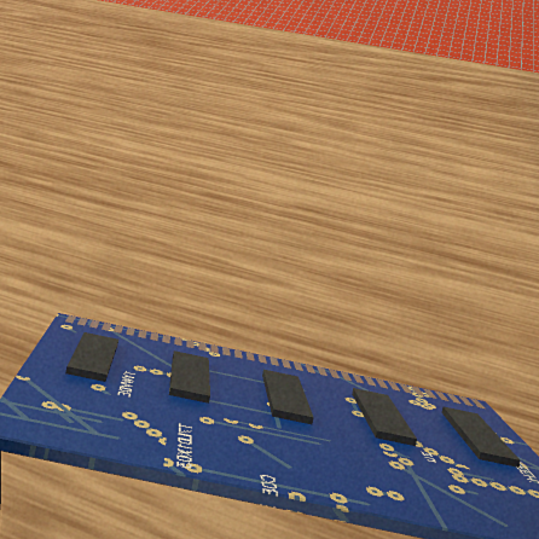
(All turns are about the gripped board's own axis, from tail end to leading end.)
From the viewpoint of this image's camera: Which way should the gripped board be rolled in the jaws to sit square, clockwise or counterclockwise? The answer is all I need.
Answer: Counterclockwise
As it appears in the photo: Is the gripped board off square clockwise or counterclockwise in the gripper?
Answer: Clockwise
